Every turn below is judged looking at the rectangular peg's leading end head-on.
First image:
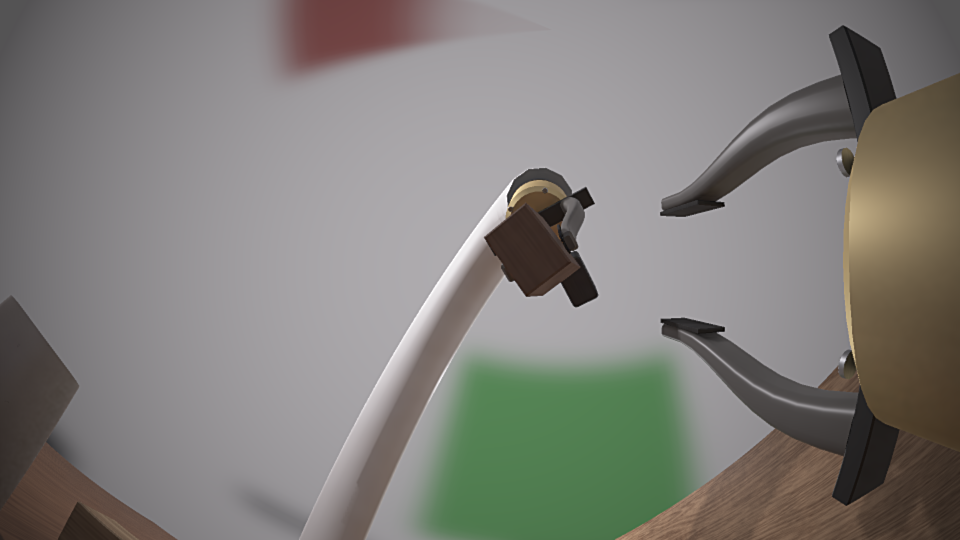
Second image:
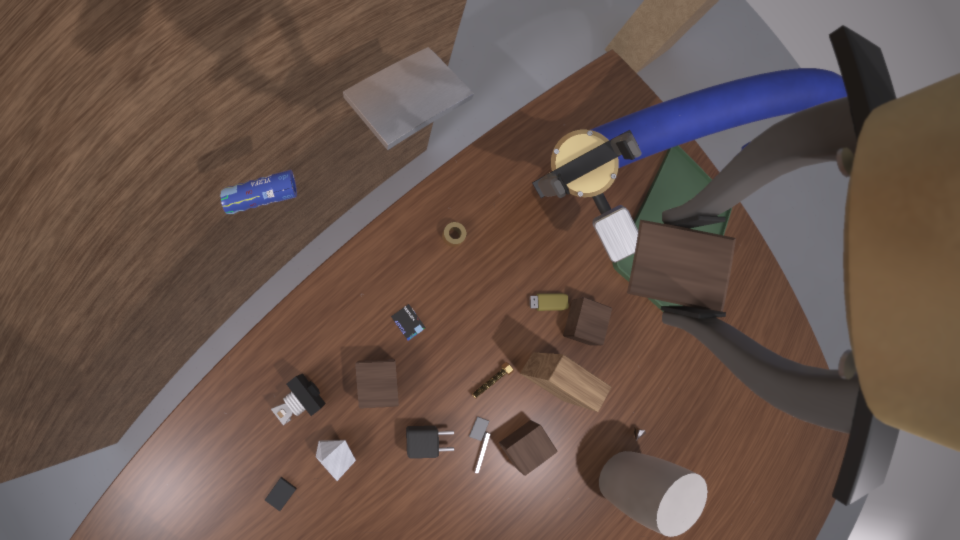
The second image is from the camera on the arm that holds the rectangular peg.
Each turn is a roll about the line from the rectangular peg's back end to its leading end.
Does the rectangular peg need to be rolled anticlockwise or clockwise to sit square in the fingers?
Clockwise
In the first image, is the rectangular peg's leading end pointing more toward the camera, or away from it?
Toward
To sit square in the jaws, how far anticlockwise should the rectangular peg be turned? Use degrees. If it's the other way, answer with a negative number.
-11
